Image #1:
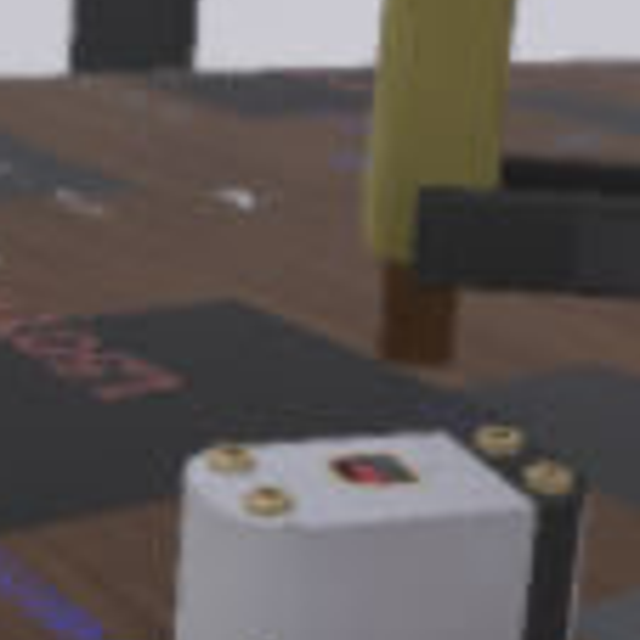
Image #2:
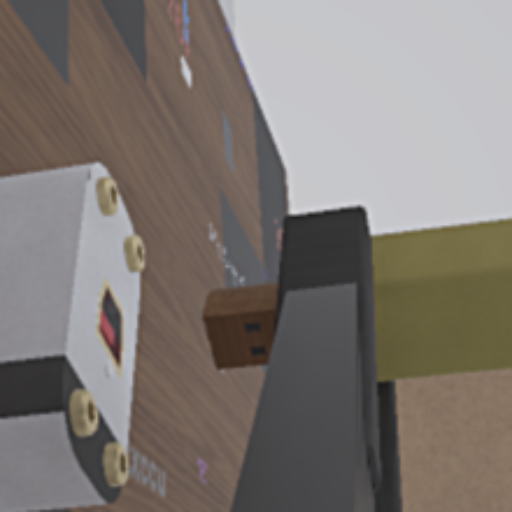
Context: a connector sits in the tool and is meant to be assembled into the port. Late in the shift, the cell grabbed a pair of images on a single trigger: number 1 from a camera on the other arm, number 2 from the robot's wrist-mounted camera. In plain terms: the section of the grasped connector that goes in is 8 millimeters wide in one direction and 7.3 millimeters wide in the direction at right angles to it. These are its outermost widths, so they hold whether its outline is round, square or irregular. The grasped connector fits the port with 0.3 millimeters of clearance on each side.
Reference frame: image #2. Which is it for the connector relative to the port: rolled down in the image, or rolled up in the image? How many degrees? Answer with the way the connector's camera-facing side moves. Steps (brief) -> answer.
Across its tip, its midline runs from (204, 299) to (218, 351)
Matched to the port, that would run from (204, 306) to (219, 344)
So it's rolled about 18° up in the image
Final answer: 18° up
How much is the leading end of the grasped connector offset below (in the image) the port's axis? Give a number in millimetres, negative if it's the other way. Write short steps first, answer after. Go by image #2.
Tip at (211, 325), port at (111, 324)
Gap along the axis ≈ 13.4 mm
Pushed straight in, it lands at (106, 338)
Its miss has a component of 13.1 px down in the image
Scale that way ≈ 7.99 px/mm
Offset = 13.1 / 7.99 = 1.6 mm
Final answer: 1.6
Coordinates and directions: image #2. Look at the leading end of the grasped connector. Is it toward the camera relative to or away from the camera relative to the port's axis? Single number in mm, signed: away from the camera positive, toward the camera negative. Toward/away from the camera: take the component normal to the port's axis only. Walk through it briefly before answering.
Image #2: tip at (211, 325), port at (111, 324)
Image #1: tip at (412, 356), port at (371, 470)
Let g be the gap along the axis, d the offset away from image #2's camera, and s the offset downward in image #2
s ≈ 1.6 mm
In image #2 it looks 12.0 mm out along the axis: 0.96 g + 0.29 d = 12.0
In image #1 it looks 3.3 mm across the axis (right is positive): -0.88 d + 0.47 s = 3.3
Solving: g = 13.4 mm, d = -2.9 mm
Final answer: -2.9
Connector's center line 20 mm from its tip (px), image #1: (430, 175)
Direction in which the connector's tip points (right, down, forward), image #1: [-0.09, 0.97, 0.24]
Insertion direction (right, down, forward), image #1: [-0.08, 0.97, 0.25]
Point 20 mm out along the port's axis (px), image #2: (266, 305)
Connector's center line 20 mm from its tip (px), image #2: (376, 307)
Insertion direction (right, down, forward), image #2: [-0.97, 0.13, 0.20]
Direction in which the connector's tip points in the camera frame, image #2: [-0.97, 0.11, 0.20]
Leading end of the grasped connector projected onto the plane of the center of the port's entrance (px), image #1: (401, 472)
